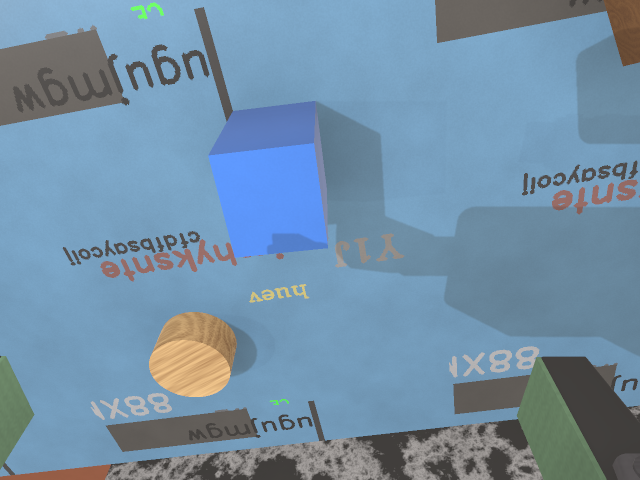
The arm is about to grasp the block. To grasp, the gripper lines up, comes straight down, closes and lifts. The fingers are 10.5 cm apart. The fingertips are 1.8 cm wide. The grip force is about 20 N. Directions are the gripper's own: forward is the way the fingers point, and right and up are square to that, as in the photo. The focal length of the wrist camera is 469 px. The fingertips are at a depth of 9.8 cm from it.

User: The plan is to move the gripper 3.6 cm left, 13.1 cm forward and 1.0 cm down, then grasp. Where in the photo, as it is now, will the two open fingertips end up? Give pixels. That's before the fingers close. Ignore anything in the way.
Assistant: [105, 174] and [335, 174]

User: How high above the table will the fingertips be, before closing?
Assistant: 2.3 cm

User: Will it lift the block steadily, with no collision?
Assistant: Yes.
